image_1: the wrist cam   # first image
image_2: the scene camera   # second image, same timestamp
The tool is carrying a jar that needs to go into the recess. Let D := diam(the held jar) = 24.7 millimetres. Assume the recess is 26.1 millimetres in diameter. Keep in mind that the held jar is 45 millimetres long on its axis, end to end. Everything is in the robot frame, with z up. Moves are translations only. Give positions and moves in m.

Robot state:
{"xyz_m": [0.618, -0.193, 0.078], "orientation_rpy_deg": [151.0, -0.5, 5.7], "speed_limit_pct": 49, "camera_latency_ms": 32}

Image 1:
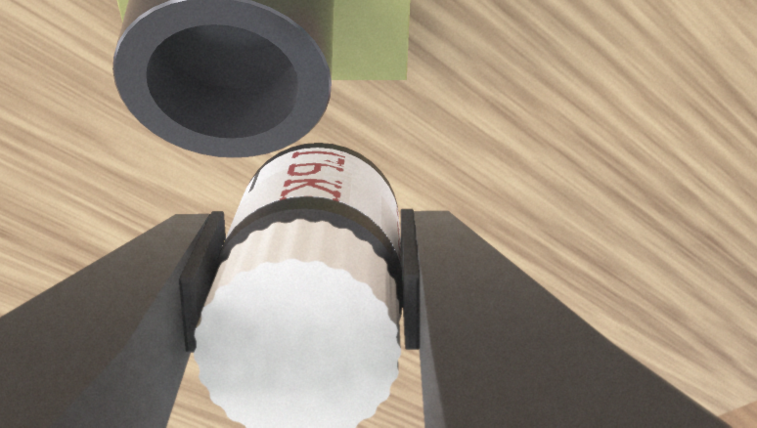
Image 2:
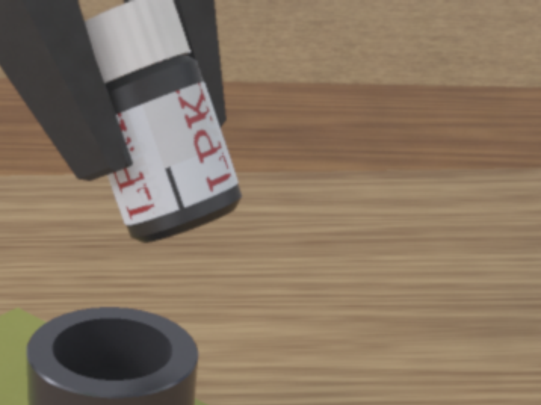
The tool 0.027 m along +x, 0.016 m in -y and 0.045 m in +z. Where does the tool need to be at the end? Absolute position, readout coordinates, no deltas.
[0.645, -0.209, 0.123]

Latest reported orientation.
[151.0, -0.5, 5.7]

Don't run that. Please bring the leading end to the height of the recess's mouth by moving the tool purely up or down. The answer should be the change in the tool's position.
[0.000, 0.000, -0.025]
